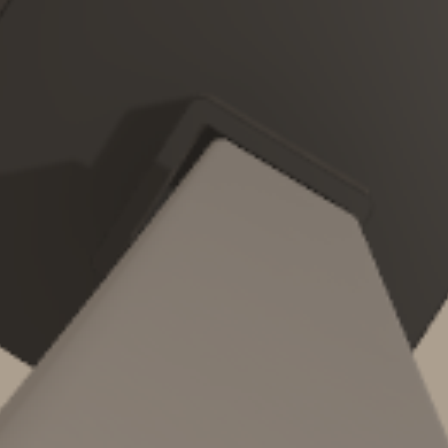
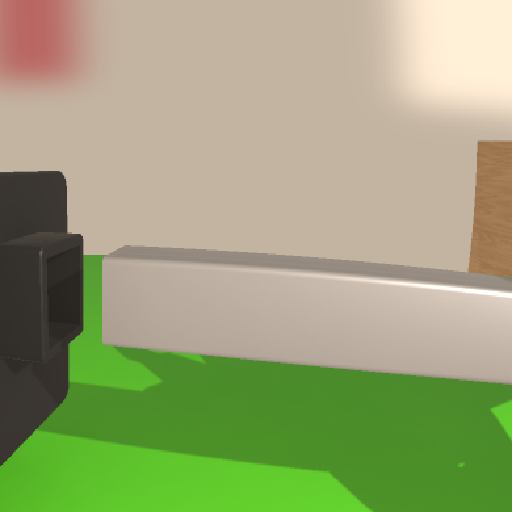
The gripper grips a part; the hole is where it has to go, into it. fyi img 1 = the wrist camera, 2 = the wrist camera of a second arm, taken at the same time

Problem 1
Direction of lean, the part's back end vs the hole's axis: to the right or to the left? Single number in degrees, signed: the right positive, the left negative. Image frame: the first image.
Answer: 0
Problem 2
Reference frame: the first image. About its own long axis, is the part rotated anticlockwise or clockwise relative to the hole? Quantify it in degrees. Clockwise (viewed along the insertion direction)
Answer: 0°
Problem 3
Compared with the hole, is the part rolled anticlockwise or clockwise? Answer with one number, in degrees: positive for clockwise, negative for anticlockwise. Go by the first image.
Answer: 0
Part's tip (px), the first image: (245, 249)
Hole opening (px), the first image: (231, 236)
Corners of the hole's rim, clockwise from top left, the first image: (203, 121), (348, 209), (259, 349), (114, 261)
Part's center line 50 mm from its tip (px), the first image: (226, 338)
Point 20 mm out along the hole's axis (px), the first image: (222, 259)
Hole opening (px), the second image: (65, 294)
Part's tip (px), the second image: (115, 292)
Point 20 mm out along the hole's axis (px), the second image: (144, 301)
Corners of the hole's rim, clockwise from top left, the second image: (46, 258), (79, 245), (80, 324), (48, 349)
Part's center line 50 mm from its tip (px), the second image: (332, 310)
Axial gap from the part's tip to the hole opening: 13 mm
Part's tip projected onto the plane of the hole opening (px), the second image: (63, 288)
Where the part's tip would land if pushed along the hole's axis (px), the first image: (249, 235)
